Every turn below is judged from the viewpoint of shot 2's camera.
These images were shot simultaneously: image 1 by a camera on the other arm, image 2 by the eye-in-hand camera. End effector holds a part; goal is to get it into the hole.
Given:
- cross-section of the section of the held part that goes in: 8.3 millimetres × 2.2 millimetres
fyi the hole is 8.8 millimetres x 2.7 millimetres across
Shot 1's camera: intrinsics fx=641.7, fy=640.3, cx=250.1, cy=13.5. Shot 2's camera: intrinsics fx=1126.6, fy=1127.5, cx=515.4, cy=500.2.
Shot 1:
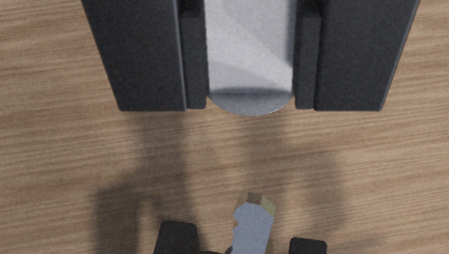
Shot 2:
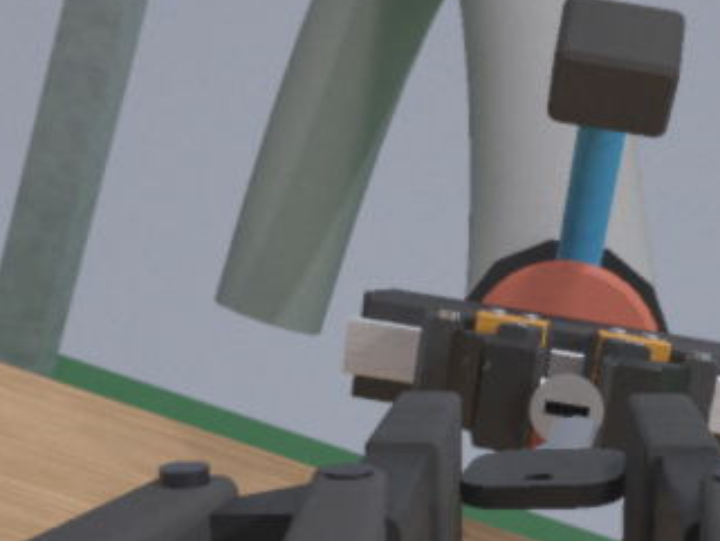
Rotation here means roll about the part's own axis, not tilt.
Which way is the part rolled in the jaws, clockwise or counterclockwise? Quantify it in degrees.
Counterclockwise, 3°
